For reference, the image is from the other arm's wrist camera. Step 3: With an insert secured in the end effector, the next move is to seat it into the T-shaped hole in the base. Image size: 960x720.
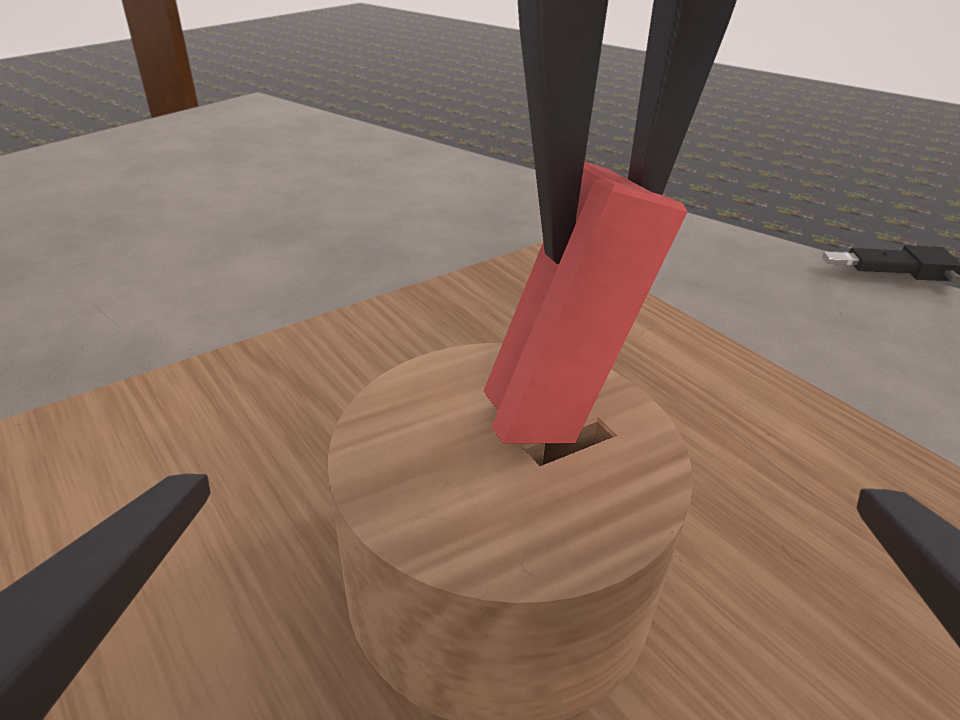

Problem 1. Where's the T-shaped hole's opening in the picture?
(552, 422)
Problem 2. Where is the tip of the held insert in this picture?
(517, 419)
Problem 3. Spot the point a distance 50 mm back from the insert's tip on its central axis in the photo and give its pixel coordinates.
(591, 248)
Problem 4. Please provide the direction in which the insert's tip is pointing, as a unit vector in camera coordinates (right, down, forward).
[-0.33, 0.85, 0.41]
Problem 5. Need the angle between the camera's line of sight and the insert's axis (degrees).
62.5°
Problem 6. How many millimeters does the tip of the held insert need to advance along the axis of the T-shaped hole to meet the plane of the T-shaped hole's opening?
3.6 mm
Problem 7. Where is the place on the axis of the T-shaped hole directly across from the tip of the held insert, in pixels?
(553, 412)
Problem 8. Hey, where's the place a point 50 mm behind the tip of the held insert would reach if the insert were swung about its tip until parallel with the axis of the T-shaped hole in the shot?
(531, 251)
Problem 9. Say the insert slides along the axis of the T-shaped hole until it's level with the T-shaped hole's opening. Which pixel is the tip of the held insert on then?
(516, 429)
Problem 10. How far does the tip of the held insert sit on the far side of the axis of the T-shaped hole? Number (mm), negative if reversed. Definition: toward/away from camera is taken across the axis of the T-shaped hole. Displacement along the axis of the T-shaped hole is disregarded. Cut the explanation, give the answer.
-4.8
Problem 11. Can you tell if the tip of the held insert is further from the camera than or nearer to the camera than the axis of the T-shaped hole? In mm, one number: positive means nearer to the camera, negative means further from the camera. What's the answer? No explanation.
4.8
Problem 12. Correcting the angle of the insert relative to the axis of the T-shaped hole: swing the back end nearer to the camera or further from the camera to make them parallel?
nearer
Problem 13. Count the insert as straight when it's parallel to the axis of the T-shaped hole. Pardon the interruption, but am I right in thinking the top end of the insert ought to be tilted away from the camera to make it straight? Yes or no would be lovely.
No
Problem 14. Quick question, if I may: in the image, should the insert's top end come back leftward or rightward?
It should come back 16.0° leftward.
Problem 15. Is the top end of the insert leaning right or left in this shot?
Right.
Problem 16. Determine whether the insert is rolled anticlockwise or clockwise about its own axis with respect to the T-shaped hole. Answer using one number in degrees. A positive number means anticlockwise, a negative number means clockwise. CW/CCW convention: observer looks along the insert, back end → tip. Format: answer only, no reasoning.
-3.8
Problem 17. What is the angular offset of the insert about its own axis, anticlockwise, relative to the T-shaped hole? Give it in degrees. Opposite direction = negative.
-3.8
